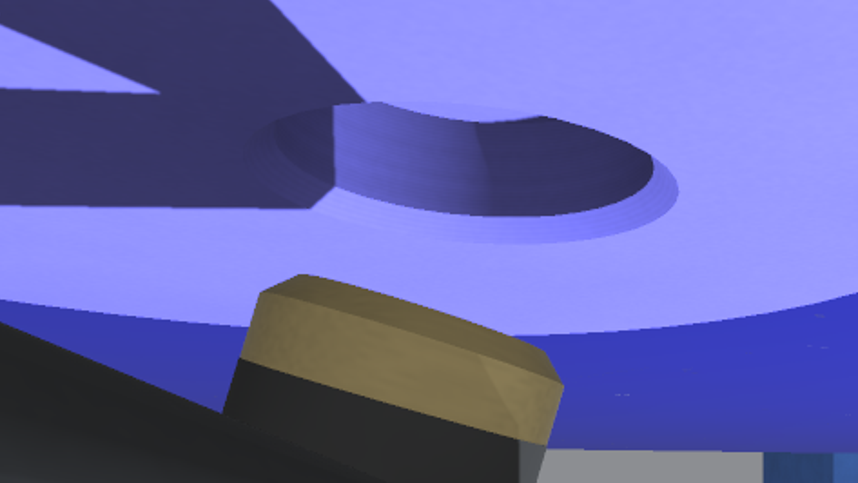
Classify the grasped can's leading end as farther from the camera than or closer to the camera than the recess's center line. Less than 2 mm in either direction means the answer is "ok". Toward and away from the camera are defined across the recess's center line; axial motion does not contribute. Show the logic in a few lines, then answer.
Leading end at (427, 316), recess at (472, 187)
Gap along the axis ≈ 11.2 mm
Pushed straight in, it lands at (429, 167)
Its miss has a component of 15.9 px closer to the camera
Scale that way ≈ 4.28 px/mm
Offset = 15.9 / 4.28 = 3.7 mm
Final answer: closer
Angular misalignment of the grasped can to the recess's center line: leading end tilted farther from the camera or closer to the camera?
closer
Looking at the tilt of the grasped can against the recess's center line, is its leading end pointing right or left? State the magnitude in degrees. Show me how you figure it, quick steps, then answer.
Leading end at (427, 316)
10 mm back along its center line: (388, 445)
If it were straight, that would be at (425, 451)
The difference has a component of 37.7 px left
At about 14.3 px/mm, that's 37.7 / 14.3 = 2.6 mm
Its tail end leans asin(2.6 / 10) = 15° that way, so its leading end points right
Final answer: 15° right
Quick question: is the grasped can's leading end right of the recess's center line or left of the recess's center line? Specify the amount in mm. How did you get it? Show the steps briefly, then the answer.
Leading end at (427, 316), recess at (472, 187)
Gap along the axis ≈ 11.2 mm
Pushed straight in, it lands at (429, 167)
Its miss has a component of 43.9 px left
Scale that way ≈ 13.57 px/mm
Offset = 43.9 / 13.57 = 3.2 mm
Final answer: 3.2 mm left
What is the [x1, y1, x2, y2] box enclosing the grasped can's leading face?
[298, 273, 546, 354]
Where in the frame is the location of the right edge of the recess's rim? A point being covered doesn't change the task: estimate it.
(650, 203)
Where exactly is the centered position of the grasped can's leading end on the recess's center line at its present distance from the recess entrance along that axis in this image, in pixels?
(471, 327)
